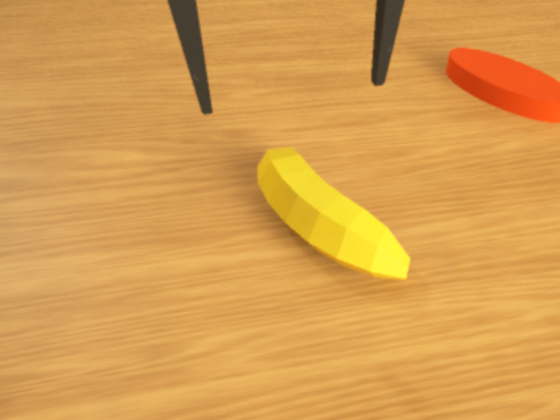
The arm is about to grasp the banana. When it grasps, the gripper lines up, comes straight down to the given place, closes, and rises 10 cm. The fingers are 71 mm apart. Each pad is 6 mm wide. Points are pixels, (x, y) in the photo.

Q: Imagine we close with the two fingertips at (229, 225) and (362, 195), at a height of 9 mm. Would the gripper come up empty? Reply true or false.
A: false
